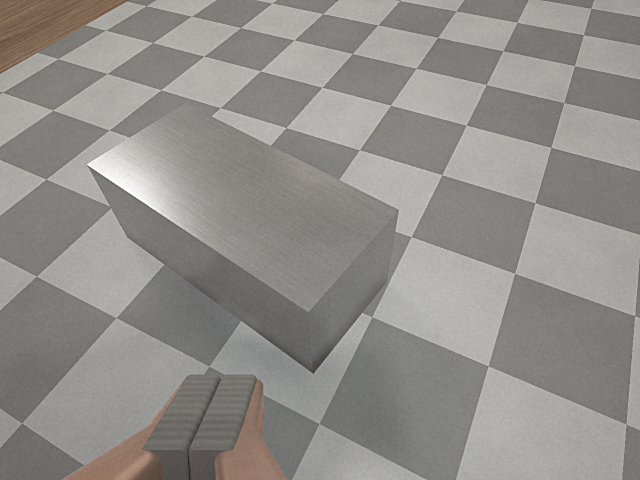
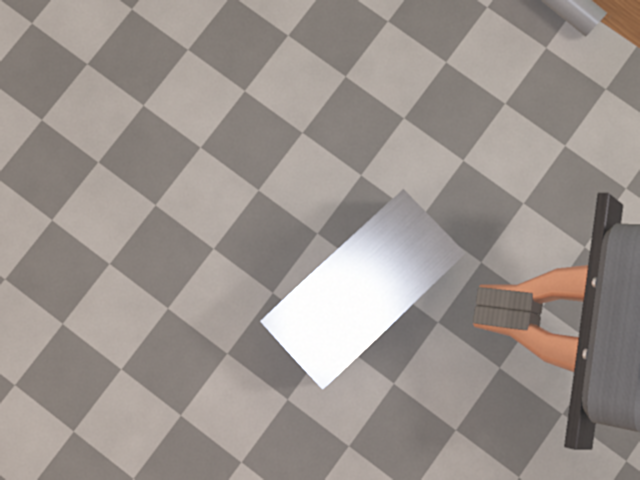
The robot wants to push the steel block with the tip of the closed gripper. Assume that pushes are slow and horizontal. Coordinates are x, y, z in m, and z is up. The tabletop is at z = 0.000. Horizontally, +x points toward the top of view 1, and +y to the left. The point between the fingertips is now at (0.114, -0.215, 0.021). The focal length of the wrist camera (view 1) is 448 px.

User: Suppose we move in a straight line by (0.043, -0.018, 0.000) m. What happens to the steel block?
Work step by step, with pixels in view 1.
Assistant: The push goes from (222, 398) to (294, 272).
In view 1, it goes mostly up.
The center of mass is at (243, 225).
The push's line passes right of the center of mass.
Pushing up, right of the center of mass, turns it counterclockwise.
Answer: It slides, and turns counterclockwise by about 20° (seen from above).

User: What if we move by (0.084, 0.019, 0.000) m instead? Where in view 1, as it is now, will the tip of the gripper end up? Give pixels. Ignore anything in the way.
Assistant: (205, 188)

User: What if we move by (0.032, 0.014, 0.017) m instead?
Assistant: (180, 269)
